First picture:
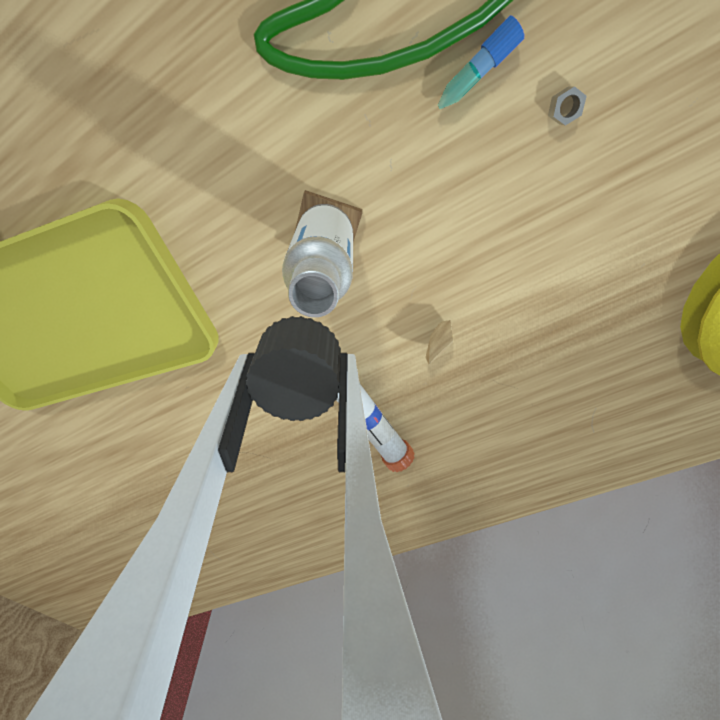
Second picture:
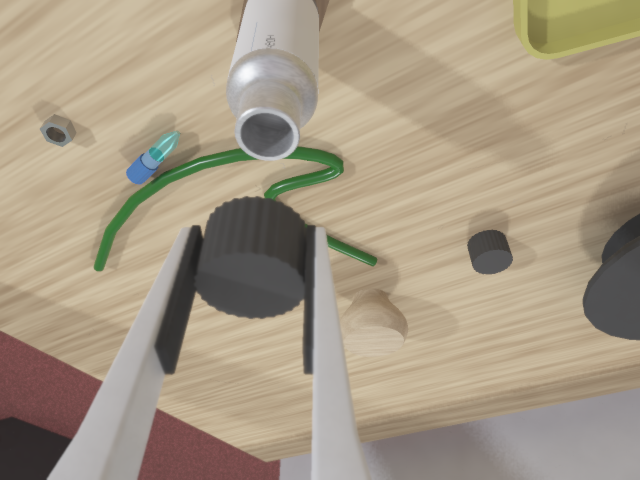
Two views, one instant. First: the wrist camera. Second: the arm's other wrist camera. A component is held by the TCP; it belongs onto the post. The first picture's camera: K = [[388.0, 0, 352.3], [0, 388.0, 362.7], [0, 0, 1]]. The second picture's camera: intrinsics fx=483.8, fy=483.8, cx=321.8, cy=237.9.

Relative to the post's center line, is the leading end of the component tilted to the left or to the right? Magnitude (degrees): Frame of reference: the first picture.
0 deg
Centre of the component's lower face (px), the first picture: (300, 352)
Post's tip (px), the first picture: (313, 295)
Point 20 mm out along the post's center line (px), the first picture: (308, 321)
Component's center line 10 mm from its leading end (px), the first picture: (295, 372)
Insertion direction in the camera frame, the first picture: [0.00, -0.57, 0.82]
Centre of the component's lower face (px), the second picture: (257, 233)
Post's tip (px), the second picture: (267, 135)
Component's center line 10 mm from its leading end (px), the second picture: (253, 266)
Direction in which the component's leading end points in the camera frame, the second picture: [0.00, -0.74, 0.67]
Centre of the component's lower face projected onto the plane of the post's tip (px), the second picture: (269, 135)
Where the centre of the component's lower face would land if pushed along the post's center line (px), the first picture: (311, 295)
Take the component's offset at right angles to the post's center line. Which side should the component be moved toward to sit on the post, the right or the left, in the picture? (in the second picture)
left
